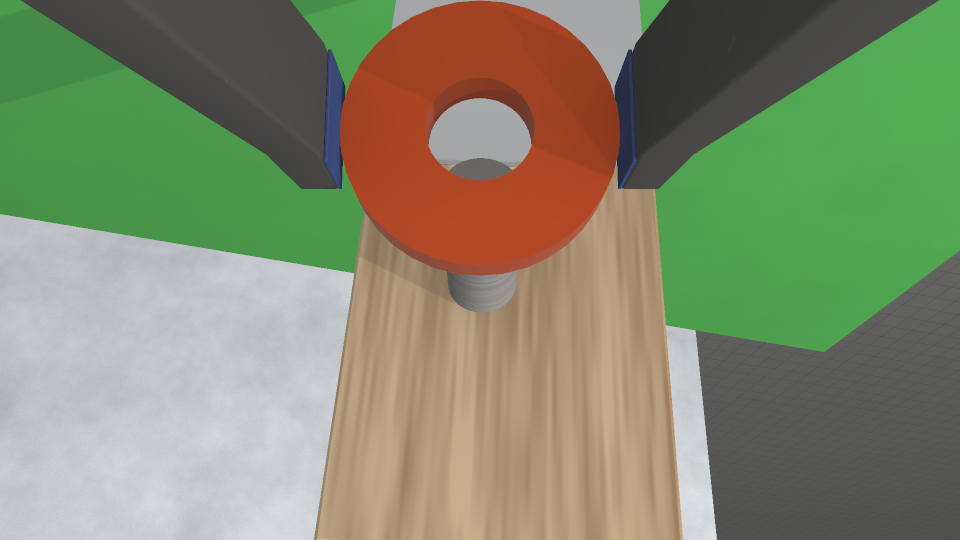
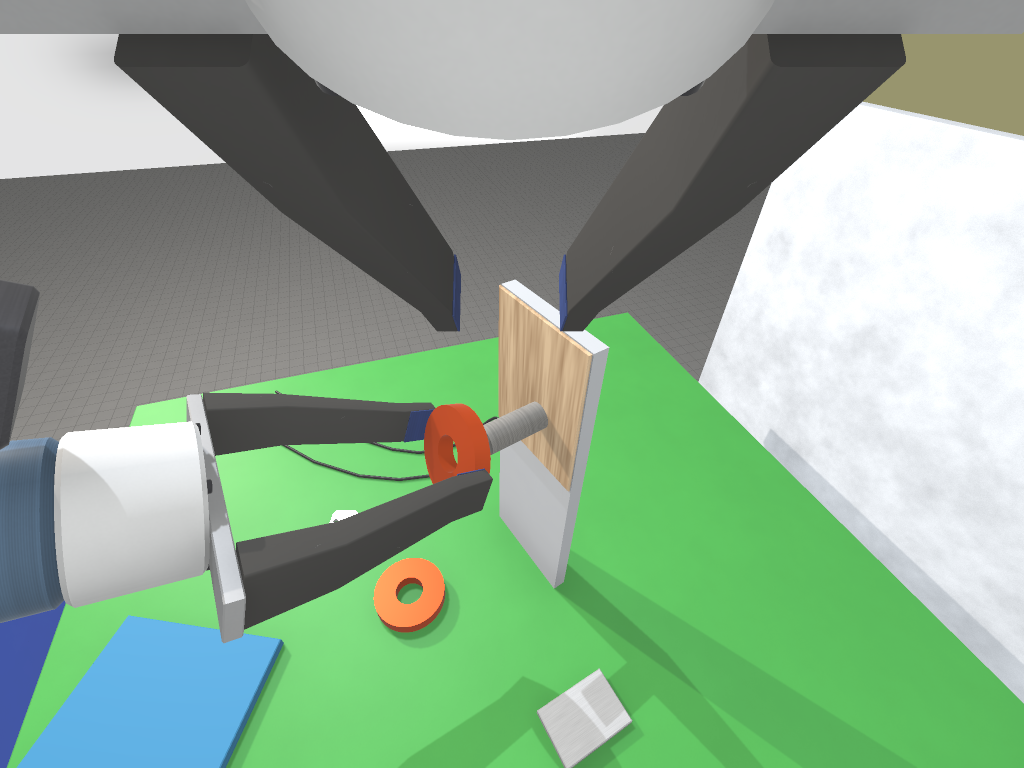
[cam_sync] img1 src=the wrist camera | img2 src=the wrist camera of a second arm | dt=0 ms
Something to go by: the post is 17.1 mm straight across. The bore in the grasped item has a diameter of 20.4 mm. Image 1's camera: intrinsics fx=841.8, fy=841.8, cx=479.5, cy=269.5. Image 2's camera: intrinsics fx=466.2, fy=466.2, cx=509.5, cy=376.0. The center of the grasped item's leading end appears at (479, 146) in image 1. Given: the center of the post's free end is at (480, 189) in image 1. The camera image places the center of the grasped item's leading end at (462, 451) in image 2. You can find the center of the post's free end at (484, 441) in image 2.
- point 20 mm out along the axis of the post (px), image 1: (479, 124)
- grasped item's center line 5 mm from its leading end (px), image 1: (479, 137)
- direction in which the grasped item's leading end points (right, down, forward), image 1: [0.00, 0.21, 0.98]
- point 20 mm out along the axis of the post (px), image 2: (453, 456)
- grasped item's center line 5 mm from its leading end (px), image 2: (454, 452)
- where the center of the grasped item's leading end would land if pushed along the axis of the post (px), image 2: (484, 440)
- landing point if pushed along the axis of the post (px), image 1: (480, 190)
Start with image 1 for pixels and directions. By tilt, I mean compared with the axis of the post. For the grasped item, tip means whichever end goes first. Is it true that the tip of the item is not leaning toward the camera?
Yes
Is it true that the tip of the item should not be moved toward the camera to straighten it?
No
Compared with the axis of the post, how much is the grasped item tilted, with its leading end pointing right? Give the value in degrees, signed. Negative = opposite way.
0
